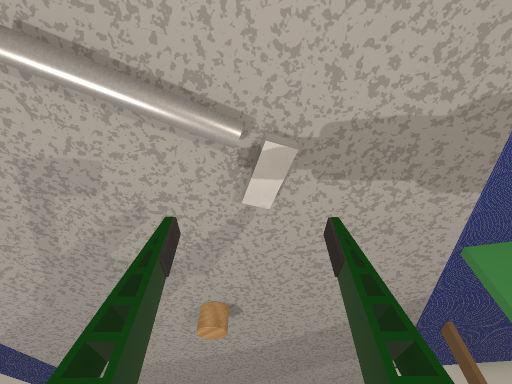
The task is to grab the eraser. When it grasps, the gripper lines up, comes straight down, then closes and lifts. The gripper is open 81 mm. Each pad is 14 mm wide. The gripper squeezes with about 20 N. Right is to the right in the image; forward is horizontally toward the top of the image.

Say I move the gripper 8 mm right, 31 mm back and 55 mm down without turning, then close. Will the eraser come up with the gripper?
Yes.
